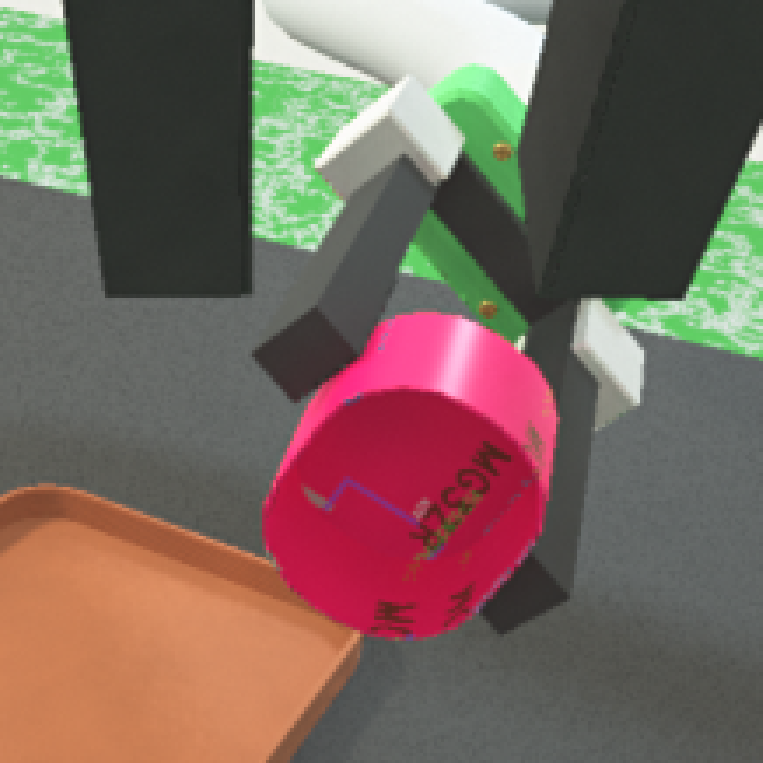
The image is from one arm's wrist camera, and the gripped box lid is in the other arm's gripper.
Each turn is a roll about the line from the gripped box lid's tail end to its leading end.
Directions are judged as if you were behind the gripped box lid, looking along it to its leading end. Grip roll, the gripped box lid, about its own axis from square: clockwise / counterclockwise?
clockwise
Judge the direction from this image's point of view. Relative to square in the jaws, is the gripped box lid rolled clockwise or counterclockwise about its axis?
counterclockwise
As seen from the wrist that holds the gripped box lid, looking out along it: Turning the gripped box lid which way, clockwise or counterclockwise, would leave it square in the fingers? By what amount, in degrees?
counterclockwise, 18°
